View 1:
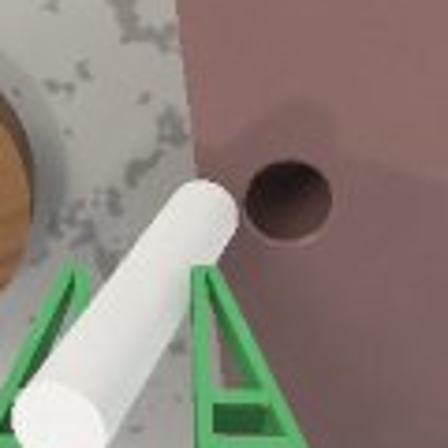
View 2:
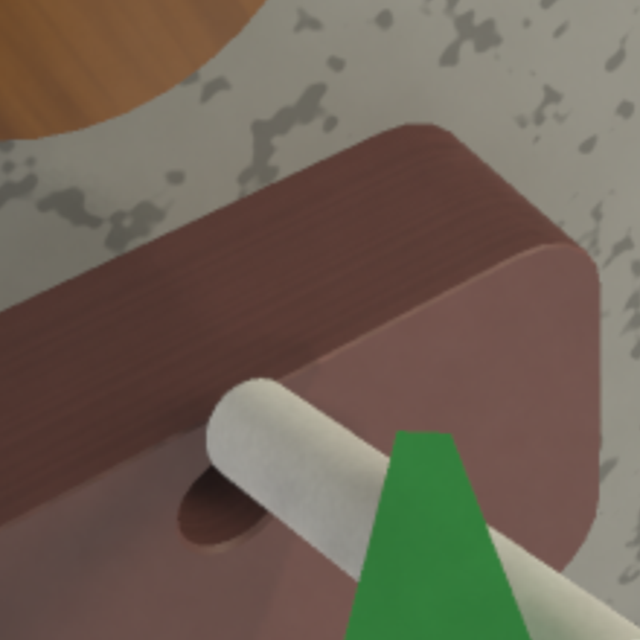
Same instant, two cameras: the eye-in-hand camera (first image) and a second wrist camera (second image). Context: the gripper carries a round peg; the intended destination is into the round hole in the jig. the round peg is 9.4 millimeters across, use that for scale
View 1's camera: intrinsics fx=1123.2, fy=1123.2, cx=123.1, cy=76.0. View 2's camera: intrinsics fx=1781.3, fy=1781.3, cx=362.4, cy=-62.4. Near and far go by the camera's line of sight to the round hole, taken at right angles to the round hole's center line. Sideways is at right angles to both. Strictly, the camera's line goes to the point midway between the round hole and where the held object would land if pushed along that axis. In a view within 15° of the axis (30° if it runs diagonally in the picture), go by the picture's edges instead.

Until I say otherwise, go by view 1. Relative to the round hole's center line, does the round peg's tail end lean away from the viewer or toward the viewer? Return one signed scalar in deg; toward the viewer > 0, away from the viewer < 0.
5
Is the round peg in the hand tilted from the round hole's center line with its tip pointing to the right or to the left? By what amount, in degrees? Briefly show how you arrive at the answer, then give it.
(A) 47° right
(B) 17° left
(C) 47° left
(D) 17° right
Tip at (203,213)
50 mm back along its center line: (67,415)
If it were straight, that would be at (233,438)
The difference has a component of 158.2 px to the left
At about 10.56 px/mm, that's 158.2 / 10.56 = 15.0 mm
Its tail end leans asin(15.0 / 50) = 17° that way, so its tip points to the right
Answer: D
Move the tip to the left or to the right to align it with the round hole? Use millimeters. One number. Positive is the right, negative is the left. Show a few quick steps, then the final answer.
Tip at (203,213), round hole at (289,203)
Gap along the axis ≈ 3.0 mm
Pushed straight in, it lands at (202,204)
Its miss has a component of 84.4 px to the left
Scale that way ≈ 7.28 px/mm
Offset = 84.4 / 7.28 = 11.6 mm
Answer: 11.6
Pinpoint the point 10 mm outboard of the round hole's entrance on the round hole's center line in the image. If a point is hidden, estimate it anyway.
(298,235)
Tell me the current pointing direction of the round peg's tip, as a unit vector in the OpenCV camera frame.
[0.32, -0.27, 0.91]
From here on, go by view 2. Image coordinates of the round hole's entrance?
(236,499)
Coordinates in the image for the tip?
(251,428)
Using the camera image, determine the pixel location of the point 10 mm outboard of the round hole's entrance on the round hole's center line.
(289,570)
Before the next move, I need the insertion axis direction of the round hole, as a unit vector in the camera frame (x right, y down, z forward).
[-0.54, -0.43, 0.72]
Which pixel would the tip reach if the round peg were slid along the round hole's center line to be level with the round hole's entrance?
(235,408)
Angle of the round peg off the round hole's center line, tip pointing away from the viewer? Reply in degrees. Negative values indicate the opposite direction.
16
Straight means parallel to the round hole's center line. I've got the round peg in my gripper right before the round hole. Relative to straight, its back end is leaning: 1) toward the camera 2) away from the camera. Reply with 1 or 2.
1
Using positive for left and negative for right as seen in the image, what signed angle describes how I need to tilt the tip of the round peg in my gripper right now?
-9°
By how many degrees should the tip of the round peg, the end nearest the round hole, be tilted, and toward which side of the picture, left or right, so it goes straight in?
9° to the right
